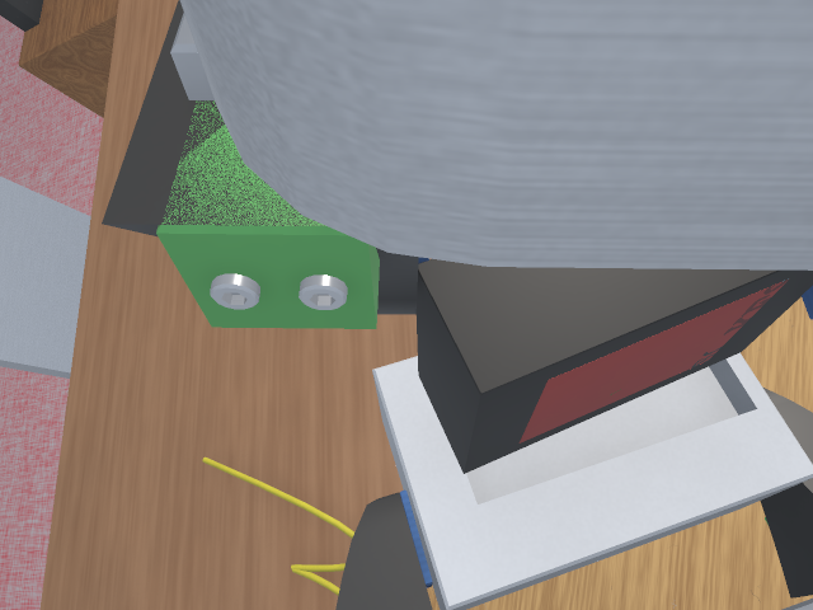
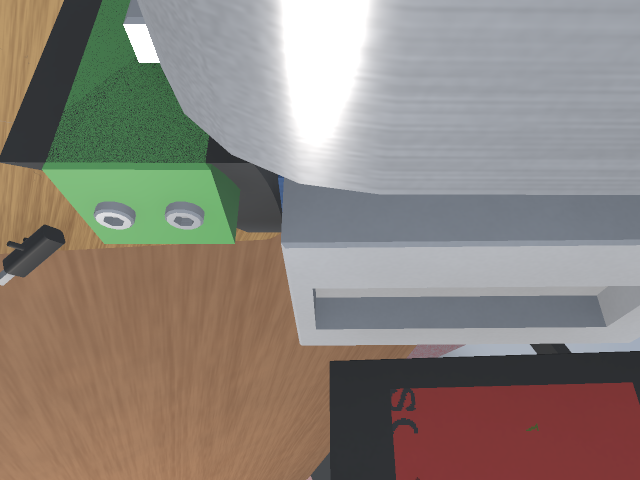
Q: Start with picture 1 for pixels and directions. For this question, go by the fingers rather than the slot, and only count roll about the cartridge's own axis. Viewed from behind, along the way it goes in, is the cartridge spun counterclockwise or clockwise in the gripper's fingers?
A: counterclockwise

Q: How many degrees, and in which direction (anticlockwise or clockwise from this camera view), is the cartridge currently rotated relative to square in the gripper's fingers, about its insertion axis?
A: 23°, anticlockwise

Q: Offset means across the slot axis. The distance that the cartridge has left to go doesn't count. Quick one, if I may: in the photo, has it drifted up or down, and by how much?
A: Up, 5.0 mm

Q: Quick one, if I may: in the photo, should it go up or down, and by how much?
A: Down, 5.0 mm

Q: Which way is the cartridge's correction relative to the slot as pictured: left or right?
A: Right

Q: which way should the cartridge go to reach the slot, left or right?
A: right

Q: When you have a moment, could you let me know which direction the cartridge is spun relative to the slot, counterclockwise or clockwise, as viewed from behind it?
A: Counterclockwise

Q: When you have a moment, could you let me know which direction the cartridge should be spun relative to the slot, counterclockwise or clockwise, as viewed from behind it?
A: Clockwise

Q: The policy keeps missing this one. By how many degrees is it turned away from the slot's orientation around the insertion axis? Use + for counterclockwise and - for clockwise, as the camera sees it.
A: 5°
